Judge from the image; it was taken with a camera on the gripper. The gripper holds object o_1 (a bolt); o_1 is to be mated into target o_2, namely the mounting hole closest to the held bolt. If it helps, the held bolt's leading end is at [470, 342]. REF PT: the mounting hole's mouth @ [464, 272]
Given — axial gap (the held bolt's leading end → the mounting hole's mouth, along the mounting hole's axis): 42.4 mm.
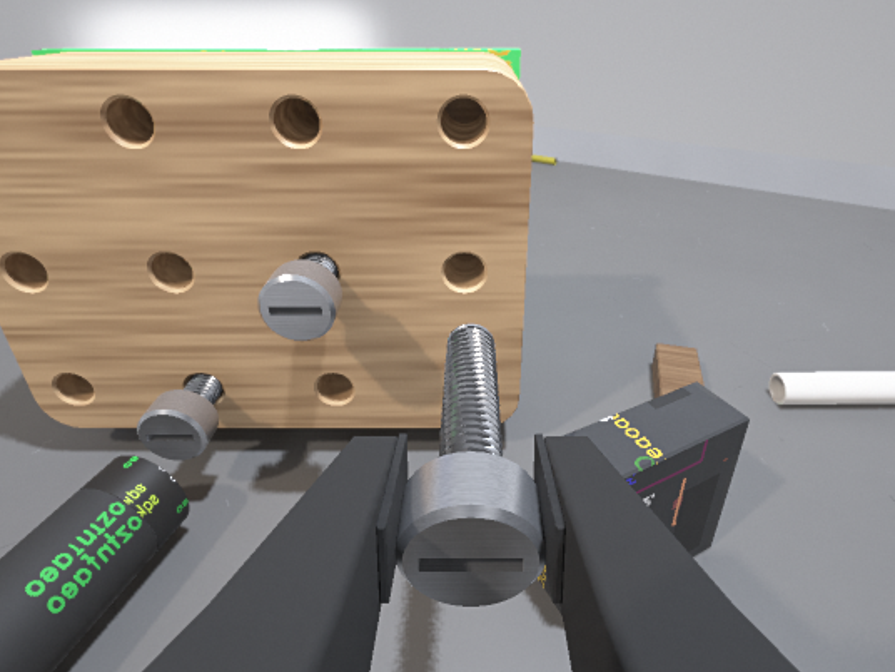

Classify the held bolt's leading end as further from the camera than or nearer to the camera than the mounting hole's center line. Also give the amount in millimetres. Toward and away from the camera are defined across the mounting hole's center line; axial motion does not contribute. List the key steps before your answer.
Tip at [470, 342], mounting hole at [464, 272]
Gap along the axis ≈ 42.4 mm
Pushed straight in, it lands at [470, 255]
Its miss has a component of 17.0 px nearer to the camera
Scale that way ≈ 3.25 px/mm
Offset = 17.0 / 3.25 = 5.2 mm
Final answer: nearer, 5.2 mm
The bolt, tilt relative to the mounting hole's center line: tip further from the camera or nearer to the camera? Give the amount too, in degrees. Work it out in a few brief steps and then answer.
If it were straight, the bolt would be seen about 34° from end-on
It's seen about 34° from end-on
Its back end leans 34 - 34 = 0°
Final answer: 0°
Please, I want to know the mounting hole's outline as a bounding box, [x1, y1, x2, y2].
[444, 254, 484, 290]
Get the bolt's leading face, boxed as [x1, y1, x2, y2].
[447, 323, 494, 361]
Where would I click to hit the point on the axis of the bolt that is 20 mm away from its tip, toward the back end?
[470, 408]
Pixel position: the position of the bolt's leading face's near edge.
[471, 322]
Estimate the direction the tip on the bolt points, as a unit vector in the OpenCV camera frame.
[0.00, -0.45, 0.89]
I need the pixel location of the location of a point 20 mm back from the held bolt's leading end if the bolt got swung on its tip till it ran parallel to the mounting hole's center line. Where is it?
[470, 408]
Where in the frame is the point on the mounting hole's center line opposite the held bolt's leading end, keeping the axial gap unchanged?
[462, 363]
